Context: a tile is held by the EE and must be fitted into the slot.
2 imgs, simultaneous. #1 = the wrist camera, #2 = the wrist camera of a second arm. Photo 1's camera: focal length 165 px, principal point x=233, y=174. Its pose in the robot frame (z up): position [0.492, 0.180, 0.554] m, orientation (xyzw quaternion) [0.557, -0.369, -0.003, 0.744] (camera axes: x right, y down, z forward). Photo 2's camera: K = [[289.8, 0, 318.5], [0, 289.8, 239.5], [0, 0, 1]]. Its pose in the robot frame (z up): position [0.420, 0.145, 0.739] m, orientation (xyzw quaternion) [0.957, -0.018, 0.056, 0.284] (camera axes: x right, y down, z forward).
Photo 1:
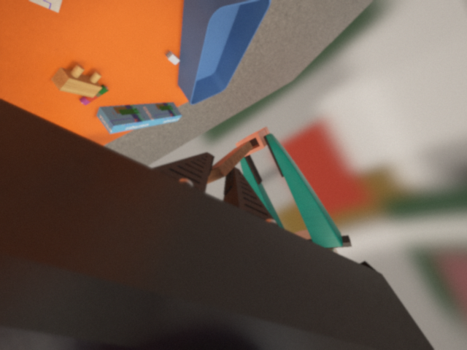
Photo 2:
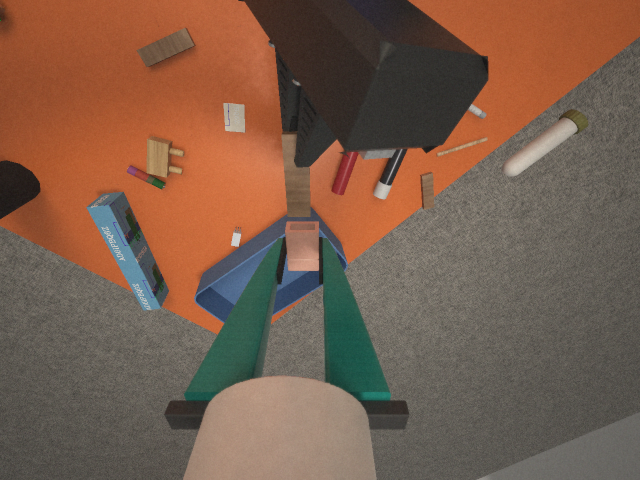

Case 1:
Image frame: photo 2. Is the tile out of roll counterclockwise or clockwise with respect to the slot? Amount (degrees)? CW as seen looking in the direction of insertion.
counterclockwise, 1°
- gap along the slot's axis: 9.4 mm
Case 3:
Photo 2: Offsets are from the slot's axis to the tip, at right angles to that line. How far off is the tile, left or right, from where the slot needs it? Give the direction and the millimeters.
1.9 mm left
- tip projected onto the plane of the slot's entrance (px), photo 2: x=299, y=225
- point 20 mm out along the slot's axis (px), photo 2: x=301, y=202
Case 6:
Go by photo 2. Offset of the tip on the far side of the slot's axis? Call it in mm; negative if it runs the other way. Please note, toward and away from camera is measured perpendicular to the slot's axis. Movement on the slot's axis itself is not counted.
1.4
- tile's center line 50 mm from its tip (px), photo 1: x=217, y=171
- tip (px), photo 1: x=243, y=148
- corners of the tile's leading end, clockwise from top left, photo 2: x=288, y=212, x=310, y=212, x=310, y=217, x=287, y=217
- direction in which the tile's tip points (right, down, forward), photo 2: [0.00, 0.80, 0.60]
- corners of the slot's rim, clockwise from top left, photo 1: x=239, y=145, x=255, y=137, x=260, y=146, x=243, y=153
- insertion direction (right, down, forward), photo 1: [0.40, -0.40, 0.82]
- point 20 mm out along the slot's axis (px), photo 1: x=241, y=151
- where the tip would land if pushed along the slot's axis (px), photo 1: x=247, y=145
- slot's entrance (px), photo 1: x=249, y=145
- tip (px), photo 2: x=299, y=214
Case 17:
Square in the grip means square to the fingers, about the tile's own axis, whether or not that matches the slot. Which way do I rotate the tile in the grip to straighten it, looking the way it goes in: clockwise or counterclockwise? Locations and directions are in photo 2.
counterclockwise
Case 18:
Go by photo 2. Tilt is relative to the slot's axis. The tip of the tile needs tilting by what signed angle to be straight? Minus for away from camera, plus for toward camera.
+2°
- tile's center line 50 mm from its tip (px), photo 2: x=295, y=145
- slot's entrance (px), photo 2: x=302, y=226
